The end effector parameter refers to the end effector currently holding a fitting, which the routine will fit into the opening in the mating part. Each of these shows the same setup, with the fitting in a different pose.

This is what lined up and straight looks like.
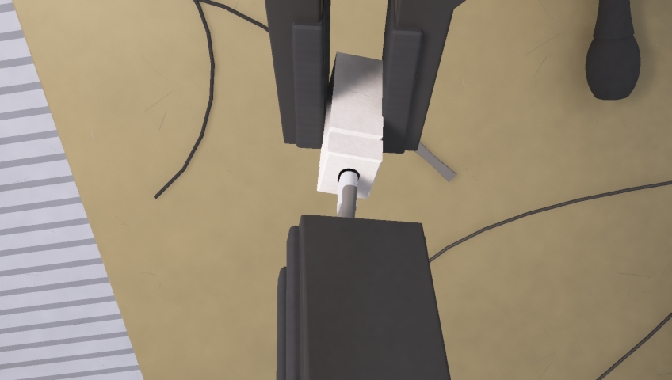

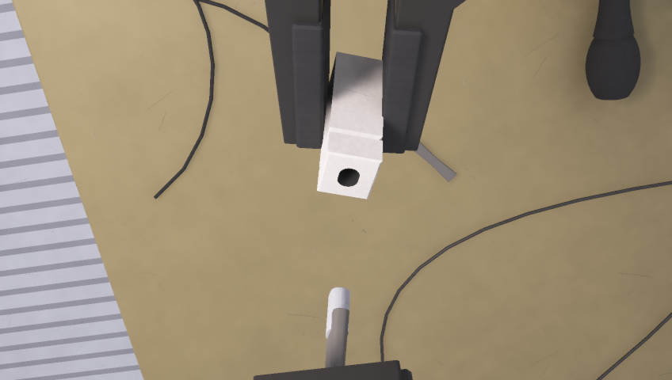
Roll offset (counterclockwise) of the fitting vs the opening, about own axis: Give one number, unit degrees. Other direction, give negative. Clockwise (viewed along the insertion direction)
0

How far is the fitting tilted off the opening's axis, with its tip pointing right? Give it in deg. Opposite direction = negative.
0
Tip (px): (339, 294)
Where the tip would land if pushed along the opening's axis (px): (346, 177)
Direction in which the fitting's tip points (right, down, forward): [0.06, -0.78, 0.63]

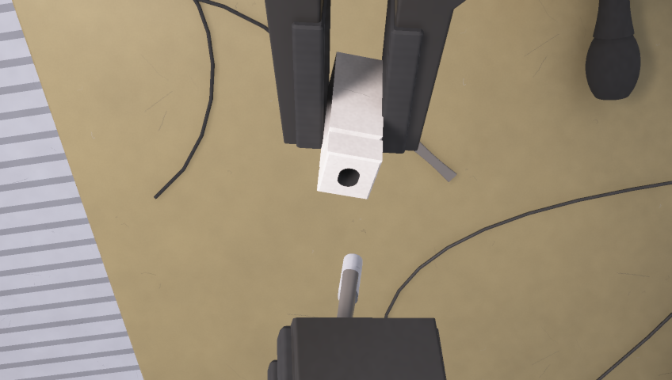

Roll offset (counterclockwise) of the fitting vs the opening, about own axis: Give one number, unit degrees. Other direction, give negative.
10

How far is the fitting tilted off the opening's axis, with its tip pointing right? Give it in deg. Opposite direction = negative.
5
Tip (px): (353, 261)
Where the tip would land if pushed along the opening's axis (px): (357, 182)
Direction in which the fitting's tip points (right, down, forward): [0.14, -0.71, 0.69]

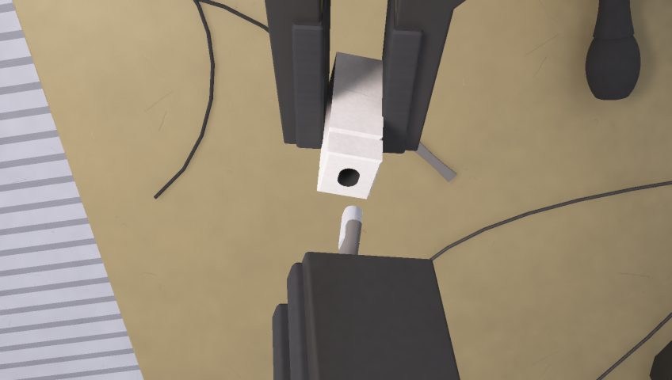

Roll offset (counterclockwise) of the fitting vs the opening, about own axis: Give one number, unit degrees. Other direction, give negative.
-4

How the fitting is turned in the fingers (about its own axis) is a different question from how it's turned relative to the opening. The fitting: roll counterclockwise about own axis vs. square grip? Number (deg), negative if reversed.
0

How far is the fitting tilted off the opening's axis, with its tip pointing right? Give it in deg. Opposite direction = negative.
2
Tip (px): (352, 213)
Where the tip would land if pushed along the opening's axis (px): (354, 178)
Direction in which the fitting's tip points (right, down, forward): [0.10, -0.73, 0.68]

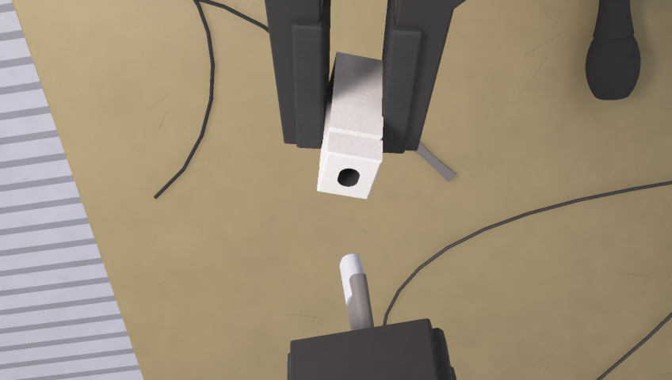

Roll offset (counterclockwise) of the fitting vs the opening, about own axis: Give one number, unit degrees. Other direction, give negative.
0

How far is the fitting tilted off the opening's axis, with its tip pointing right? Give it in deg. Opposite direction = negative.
-12
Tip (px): (350, 260)
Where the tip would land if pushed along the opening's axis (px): (355, 168)
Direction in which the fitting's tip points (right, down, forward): [-0.14, -0.80, 0.59]

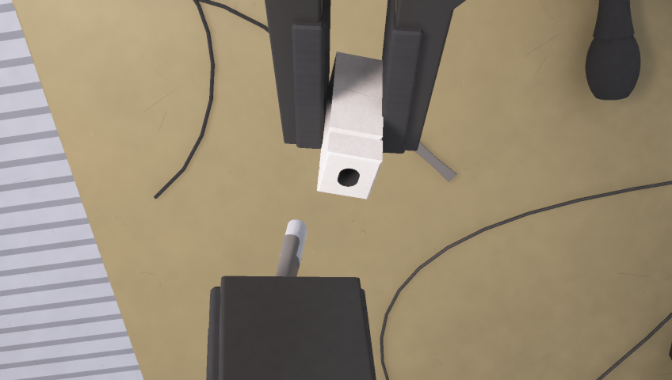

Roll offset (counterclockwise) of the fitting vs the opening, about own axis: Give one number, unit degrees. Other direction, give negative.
12

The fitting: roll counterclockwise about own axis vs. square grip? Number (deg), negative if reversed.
13

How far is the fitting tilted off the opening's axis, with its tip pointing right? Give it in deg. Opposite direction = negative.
5
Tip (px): (297, 227)
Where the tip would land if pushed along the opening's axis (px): (304, 171)
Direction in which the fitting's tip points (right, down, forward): [0.14, -0.73, 0.66]

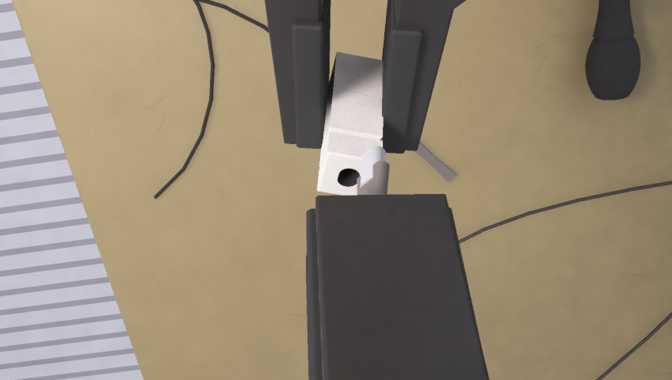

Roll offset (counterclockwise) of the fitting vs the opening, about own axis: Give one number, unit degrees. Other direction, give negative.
-23

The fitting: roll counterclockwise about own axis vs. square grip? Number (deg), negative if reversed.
-31

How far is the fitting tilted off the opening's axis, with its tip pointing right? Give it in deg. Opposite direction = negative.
1
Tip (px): (373, 153)
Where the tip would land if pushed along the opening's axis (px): (373, 151)
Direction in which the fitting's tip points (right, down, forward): [0.07, -0.79, 0.60]

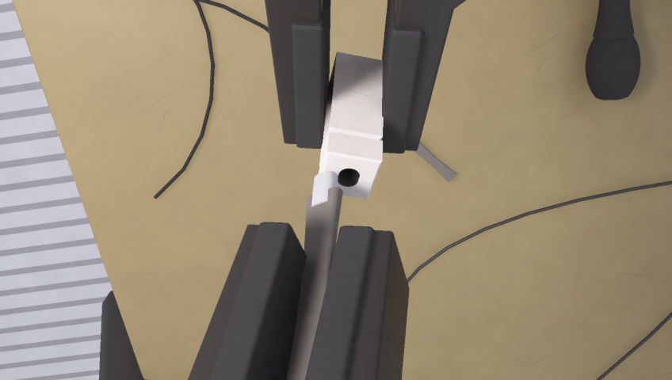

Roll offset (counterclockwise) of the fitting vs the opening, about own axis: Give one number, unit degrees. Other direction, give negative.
-45

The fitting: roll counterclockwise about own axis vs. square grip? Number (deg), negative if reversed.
22

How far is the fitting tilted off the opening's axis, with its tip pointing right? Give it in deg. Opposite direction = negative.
0
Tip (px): (326, 177)
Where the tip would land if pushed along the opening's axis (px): (326, 176)
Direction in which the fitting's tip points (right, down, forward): [0.06, -0.78, 0.63]
